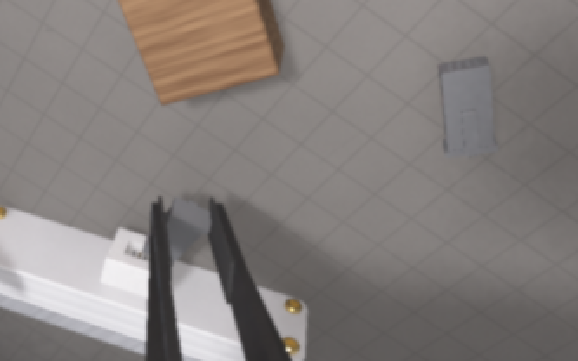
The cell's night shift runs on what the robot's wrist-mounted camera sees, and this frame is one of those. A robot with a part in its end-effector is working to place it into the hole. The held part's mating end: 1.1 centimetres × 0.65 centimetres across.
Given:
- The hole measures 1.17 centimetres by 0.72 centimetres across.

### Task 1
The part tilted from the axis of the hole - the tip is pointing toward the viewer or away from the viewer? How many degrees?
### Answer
15.5° away
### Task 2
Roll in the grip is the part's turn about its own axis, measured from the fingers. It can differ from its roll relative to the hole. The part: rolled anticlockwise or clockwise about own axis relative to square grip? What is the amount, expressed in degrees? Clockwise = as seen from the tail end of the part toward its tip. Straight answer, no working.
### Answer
14.4° clockwise
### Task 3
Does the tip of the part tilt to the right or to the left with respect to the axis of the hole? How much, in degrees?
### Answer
14.7° left
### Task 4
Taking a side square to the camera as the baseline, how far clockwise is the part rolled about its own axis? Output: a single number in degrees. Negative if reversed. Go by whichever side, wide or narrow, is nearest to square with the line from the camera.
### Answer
-24.1
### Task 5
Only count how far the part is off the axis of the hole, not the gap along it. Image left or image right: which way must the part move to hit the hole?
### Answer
Image left
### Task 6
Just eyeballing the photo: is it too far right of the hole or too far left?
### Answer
It's too far right.
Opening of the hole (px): x=143, y=252
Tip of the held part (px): x=159, y=250
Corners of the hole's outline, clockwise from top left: x=129, y=240, x=162, y=250, x=158, y=264, x=123, y=253
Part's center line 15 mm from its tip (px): x=178, y=229
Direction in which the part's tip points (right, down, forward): [-0.35, 0.49, 0.80]
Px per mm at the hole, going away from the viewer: 2.0
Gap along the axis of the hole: 3.7 mm
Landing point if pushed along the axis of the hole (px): x=156, y=258
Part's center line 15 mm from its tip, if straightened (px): x=169, y=215
